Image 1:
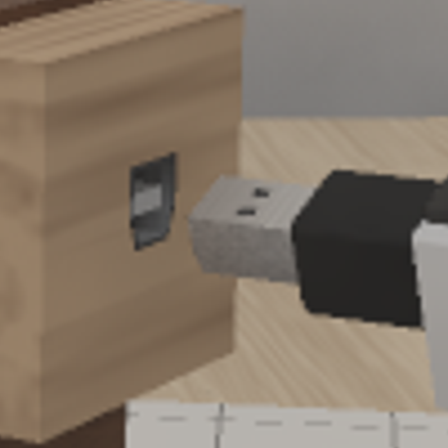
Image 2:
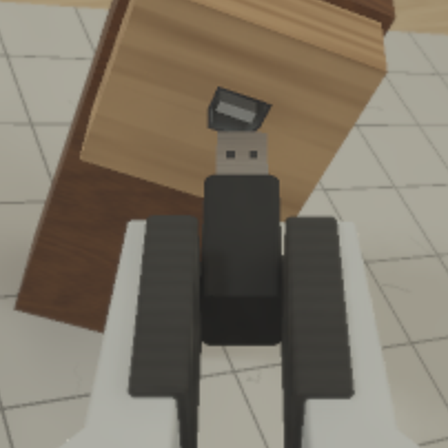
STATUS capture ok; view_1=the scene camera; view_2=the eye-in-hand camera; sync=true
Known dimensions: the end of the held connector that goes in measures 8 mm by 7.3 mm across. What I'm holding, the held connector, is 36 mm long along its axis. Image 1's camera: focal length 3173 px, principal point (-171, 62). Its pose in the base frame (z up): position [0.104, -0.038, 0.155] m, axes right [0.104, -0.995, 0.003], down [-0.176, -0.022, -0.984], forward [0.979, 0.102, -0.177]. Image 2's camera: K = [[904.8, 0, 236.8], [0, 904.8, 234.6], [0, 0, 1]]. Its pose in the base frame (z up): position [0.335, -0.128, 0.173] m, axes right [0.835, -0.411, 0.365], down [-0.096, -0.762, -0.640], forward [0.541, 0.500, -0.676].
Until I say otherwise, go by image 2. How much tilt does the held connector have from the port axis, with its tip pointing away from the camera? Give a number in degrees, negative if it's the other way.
0
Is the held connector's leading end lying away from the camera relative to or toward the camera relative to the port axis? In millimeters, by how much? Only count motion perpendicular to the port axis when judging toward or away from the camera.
Away, 3 mm
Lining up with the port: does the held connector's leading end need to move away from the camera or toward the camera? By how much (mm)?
Toward, 3 mm
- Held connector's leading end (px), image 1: (207, 226)
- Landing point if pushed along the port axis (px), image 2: (243, 129)
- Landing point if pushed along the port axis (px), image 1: (162, 219)
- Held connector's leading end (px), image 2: (242, 148)
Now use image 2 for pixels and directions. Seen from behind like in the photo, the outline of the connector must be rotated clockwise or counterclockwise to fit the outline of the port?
clockwise
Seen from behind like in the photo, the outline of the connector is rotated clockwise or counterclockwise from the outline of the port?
counterclockwise
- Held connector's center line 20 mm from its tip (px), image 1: (393, 250)
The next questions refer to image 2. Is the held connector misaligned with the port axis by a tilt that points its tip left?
Yes
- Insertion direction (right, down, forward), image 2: [0.04, -0.71, 0.70]
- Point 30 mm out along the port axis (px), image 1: (429, 242)
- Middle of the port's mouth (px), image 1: (152, 202)
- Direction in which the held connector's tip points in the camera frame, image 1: [-0.84, -0.09, 0.53]
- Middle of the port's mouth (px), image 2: (235, 115)
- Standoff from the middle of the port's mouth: 5 mm
